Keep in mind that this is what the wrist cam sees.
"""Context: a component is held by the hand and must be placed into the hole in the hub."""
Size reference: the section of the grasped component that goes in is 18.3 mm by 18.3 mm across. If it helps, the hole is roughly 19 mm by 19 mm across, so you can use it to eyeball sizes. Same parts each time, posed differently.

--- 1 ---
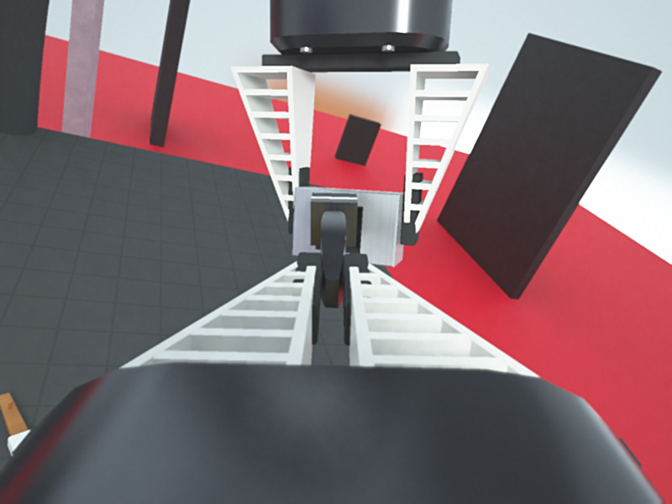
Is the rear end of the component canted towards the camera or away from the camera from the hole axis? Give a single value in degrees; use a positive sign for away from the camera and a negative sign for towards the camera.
-13

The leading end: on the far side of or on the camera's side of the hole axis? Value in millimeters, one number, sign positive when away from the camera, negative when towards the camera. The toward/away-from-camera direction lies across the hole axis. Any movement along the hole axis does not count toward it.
-2.2

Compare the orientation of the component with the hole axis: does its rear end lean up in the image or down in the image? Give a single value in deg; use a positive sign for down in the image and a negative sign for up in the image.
18

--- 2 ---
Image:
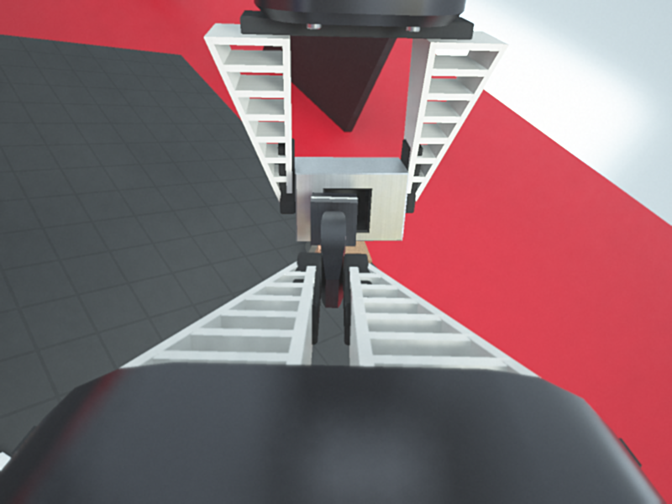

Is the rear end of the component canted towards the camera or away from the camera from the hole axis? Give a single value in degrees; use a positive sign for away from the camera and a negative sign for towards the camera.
-7

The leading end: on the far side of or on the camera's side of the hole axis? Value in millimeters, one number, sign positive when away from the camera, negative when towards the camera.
-1.8

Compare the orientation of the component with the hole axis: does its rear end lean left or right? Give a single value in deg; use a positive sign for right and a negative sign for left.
-3

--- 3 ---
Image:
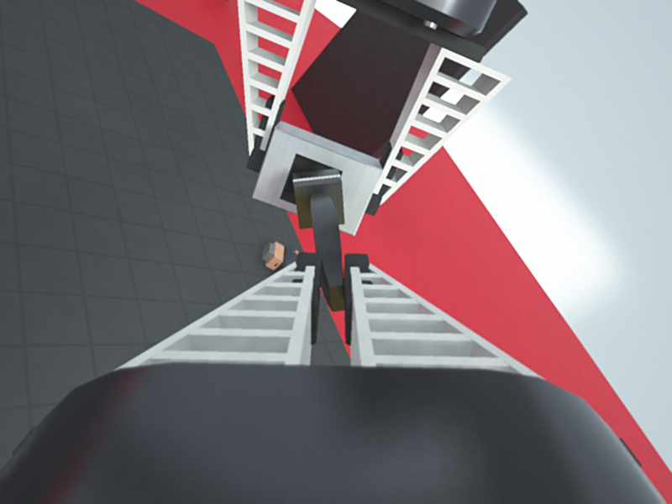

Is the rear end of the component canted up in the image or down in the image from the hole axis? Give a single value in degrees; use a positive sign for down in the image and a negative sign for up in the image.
9

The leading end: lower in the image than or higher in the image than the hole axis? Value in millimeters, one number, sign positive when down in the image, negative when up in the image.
1.1

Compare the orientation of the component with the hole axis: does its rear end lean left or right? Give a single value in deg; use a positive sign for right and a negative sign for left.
6

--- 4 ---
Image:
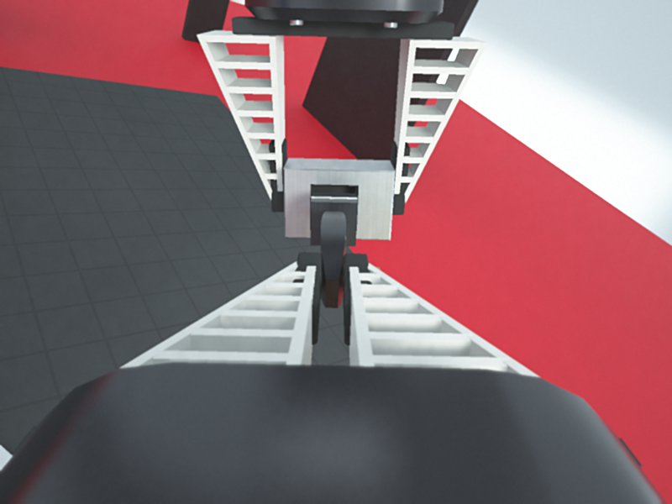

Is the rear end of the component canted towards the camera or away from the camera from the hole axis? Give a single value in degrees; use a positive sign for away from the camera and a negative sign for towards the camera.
0

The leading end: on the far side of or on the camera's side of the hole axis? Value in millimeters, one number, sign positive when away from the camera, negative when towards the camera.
0.0

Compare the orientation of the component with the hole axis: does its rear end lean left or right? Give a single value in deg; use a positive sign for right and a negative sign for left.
0

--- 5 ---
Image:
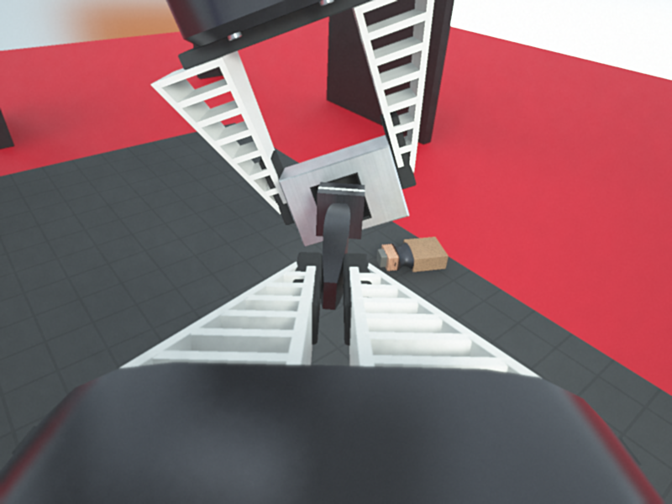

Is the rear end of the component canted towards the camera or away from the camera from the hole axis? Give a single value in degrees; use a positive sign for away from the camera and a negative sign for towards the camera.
2

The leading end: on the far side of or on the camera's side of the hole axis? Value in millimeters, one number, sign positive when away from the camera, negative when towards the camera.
0.0

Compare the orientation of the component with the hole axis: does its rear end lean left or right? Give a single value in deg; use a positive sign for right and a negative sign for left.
-1

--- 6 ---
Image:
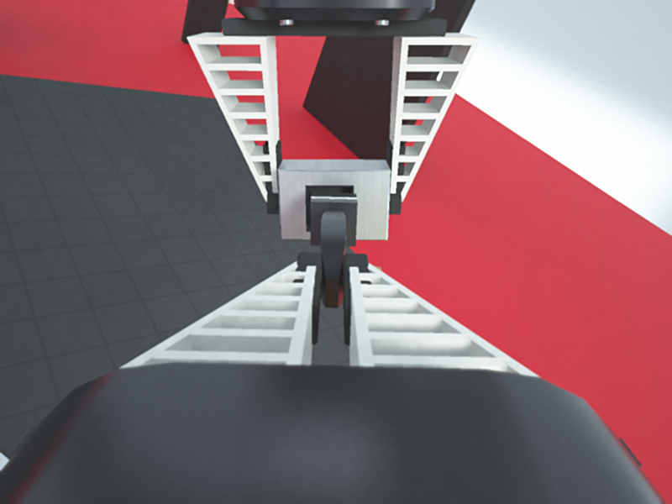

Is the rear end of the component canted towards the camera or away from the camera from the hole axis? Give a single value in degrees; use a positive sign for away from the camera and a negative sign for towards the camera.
0

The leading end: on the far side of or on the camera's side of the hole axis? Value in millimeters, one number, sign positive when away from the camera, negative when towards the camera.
0.1

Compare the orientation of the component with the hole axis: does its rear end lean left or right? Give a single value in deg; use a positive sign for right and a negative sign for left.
0

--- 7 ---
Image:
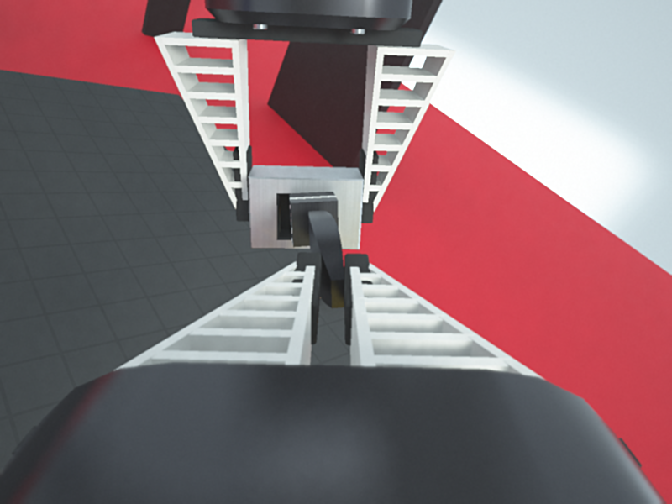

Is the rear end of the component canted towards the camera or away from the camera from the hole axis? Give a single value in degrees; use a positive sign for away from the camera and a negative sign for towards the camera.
0

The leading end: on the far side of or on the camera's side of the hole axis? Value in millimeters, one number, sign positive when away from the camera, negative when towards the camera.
-2.5

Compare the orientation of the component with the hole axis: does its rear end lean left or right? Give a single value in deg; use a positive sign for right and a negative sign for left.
5

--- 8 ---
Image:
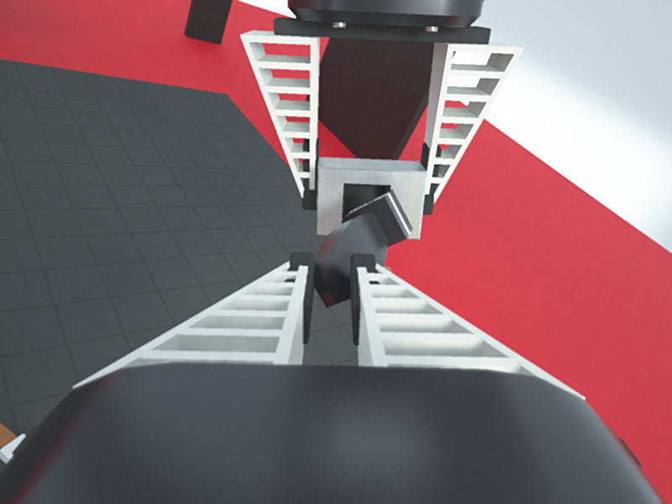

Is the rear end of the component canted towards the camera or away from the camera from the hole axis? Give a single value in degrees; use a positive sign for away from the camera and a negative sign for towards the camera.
-5

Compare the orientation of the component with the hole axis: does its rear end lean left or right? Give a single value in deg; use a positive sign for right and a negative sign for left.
-17
